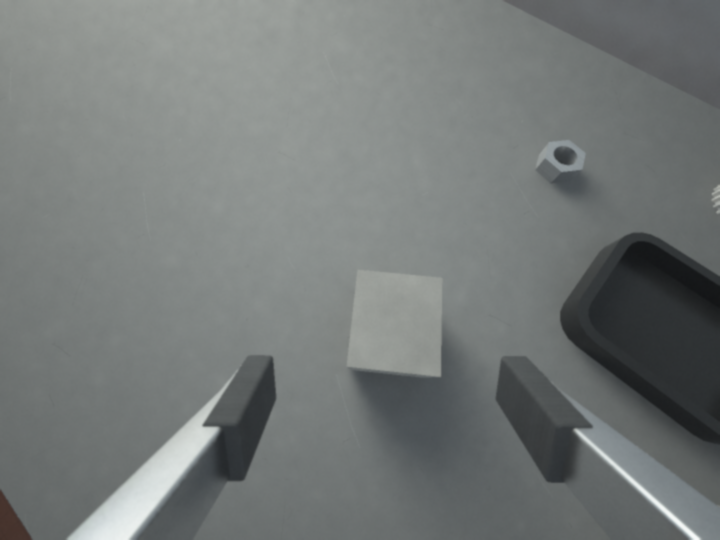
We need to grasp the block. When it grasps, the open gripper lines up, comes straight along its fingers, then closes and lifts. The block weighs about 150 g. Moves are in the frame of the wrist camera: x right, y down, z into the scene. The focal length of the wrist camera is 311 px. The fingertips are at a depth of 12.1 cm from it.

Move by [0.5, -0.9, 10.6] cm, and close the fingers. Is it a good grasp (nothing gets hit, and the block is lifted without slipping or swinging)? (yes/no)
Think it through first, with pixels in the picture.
Open fingertips: [321, 315] and [439, 316]
Their height above the table: 1.7 cm
Way in: clear.
The fingers overlap it by 5.1 cm from their tips.
Width at the pads: 5.4 cm
Once gripped, the pads press on it head-on.
Weight: about 150 g
Center of mass: [392, 327]
The pads can hold that.
Answer: yes
